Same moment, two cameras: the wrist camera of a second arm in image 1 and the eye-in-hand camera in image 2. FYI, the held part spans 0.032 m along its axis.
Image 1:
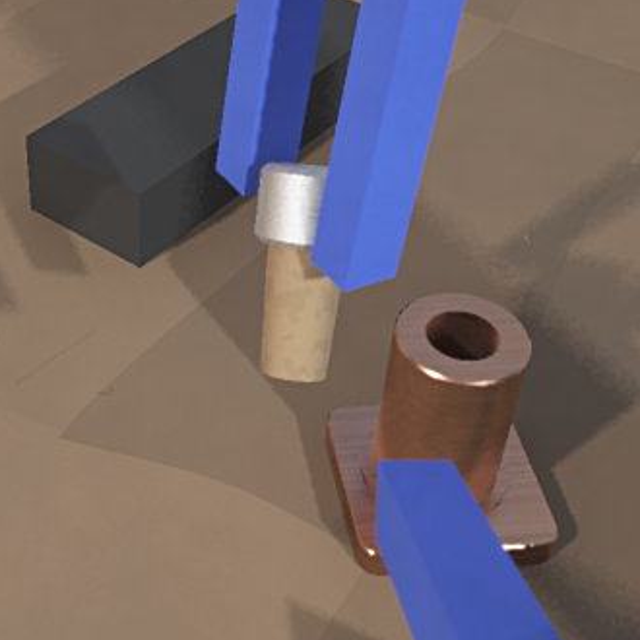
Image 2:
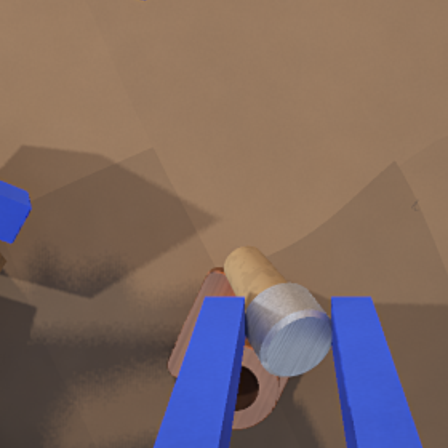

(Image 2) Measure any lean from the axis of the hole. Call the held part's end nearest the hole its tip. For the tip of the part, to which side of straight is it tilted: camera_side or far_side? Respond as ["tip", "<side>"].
["tip", "camera_side"]

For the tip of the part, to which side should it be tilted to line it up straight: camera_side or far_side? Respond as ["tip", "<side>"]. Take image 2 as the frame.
["tip", "far_side"]

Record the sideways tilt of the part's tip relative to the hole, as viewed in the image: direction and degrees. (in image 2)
Left, 28°

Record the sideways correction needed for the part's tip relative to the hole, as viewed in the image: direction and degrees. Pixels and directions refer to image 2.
Right, 28°

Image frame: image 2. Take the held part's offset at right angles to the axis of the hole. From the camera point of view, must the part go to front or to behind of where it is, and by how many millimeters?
To behind, 32.5 mm

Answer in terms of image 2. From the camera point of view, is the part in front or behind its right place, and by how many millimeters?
In front, 32.5 mm
